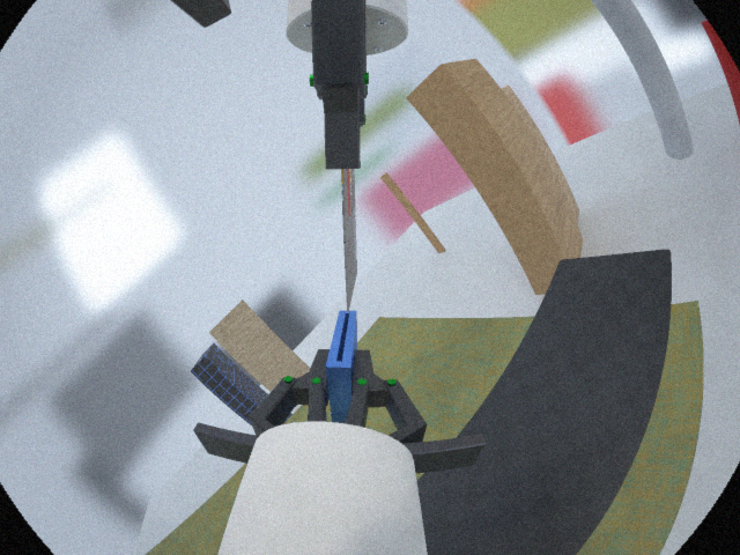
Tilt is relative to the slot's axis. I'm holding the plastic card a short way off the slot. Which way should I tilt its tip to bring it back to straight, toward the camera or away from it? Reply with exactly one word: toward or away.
toward
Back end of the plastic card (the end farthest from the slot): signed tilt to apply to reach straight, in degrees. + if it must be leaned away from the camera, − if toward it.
3°
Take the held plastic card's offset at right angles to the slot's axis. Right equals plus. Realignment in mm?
-6.1 mm
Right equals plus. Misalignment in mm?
6.1 mm
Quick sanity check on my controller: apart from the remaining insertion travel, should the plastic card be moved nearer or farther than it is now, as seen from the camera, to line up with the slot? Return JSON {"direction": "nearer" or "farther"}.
{"direction": "nearer"}
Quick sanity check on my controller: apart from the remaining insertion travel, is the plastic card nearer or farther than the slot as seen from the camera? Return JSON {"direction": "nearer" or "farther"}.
{"direction": "farther"}
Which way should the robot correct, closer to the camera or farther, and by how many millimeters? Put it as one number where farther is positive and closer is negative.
-3.5 mm
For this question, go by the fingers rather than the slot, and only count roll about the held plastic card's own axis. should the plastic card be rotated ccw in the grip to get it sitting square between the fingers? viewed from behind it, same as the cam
yes
